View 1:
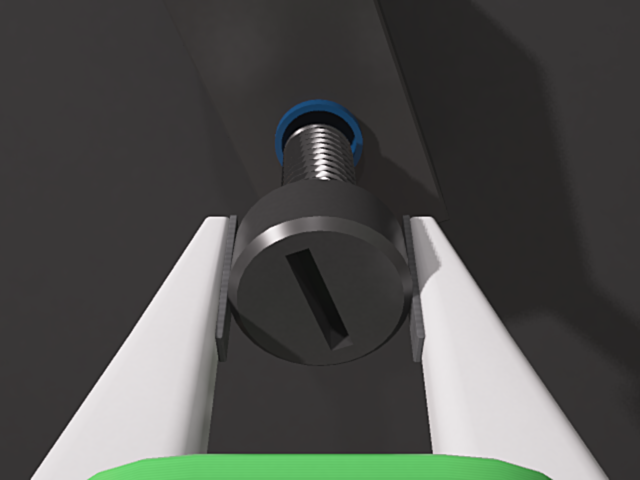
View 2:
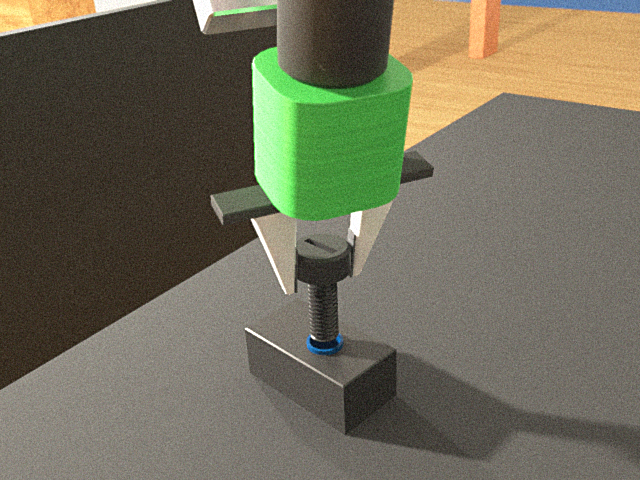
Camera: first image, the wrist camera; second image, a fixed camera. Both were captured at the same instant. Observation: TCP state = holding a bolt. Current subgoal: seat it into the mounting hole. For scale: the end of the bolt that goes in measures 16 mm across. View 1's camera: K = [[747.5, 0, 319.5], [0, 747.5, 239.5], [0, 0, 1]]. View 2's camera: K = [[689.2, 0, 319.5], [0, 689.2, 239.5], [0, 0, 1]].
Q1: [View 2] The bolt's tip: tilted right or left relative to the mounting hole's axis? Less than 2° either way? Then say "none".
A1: none
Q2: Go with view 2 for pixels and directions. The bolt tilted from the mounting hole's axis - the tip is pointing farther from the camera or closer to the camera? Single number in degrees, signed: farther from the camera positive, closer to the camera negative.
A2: 0
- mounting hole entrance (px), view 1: (318, 145)
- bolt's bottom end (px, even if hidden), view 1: (317, 155)
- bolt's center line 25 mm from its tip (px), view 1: (318, 210)
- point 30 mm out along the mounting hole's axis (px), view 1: (318, 211)
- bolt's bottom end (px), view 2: (324, 334)
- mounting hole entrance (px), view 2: (324, 340)
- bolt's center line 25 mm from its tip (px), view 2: (322, 295)
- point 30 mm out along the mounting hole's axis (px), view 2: (322, 293)
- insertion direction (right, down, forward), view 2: [0.05, 0.88, 0.47]
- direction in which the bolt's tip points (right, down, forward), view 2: [0.04, 0.88, 0.46]
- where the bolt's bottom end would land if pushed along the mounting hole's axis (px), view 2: (324, 340)
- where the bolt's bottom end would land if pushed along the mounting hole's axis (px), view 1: (318, 147)
